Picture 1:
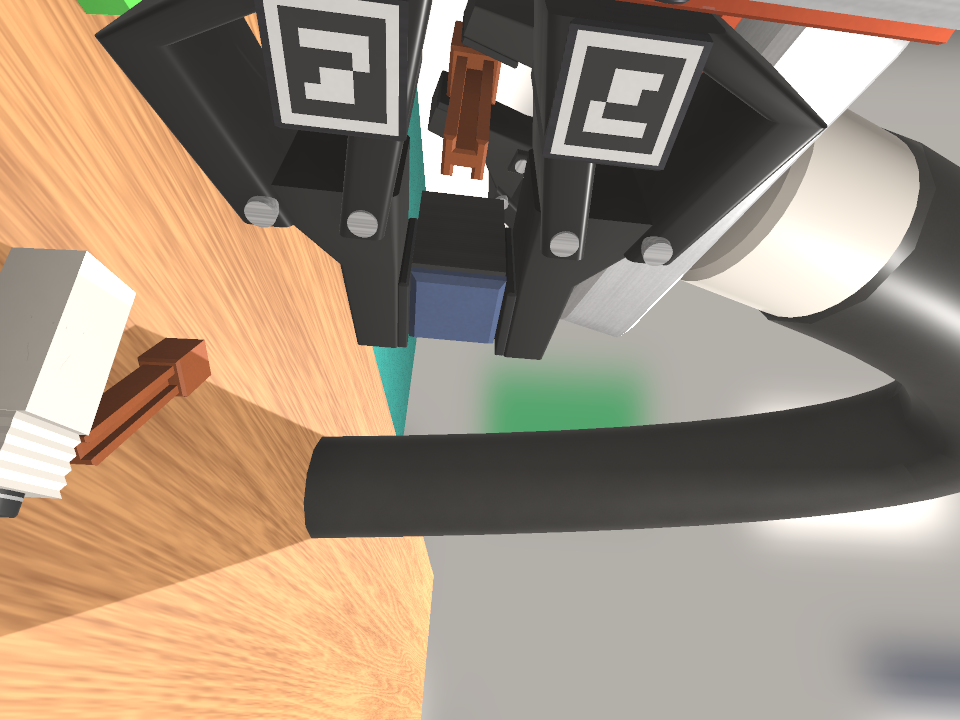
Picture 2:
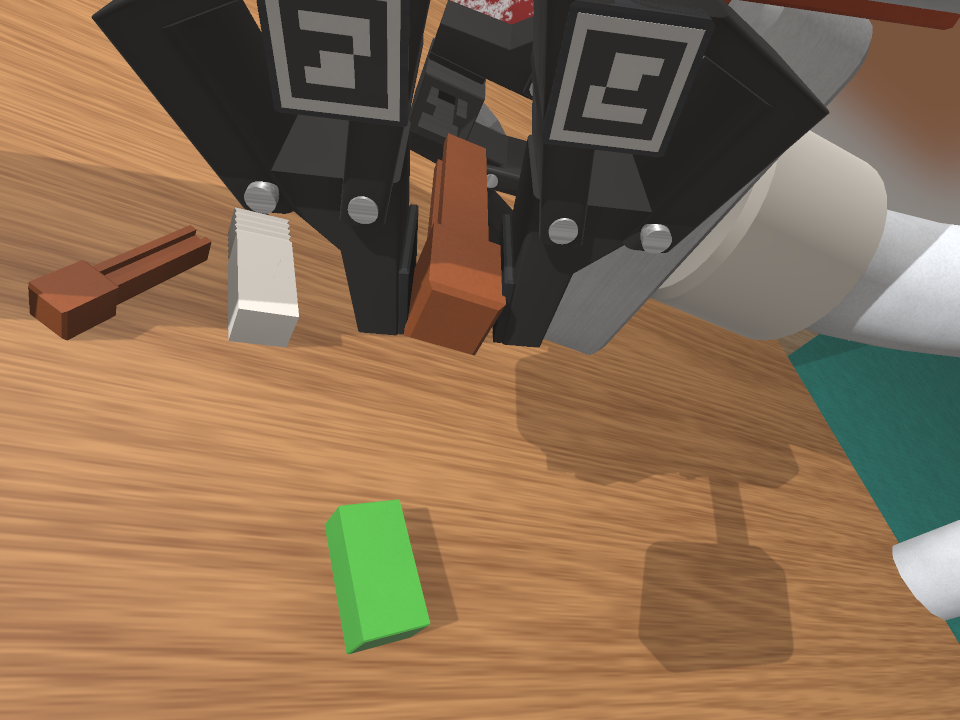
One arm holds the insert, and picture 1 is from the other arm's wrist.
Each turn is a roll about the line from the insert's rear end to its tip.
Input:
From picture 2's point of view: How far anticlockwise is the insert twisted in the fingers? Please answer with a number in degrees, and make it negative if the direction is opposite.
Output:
-16
